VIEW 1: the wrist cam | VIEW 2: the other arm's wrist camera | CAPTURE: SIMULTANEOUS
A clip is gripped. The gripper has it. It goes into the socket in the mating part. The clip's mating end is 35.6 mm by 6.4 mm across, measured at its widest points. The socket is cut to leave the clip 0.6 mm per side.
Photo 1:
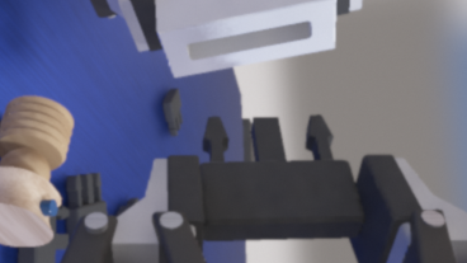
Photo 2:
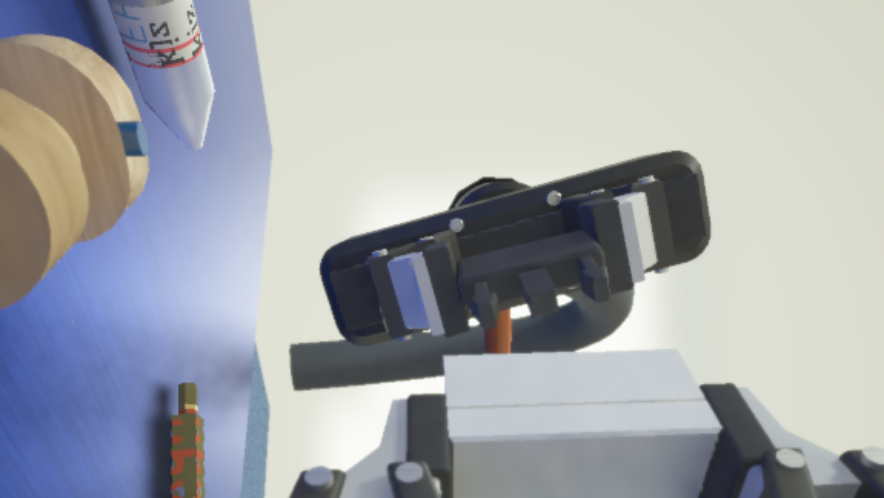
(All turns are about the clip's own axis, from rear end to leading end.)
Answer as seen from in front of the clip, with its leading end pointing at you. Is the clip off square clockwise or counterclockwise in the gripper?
Clockwise
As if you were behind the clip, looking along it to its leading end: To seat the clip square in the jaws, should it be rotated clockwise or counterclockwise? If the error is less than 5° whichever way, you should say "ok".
ok
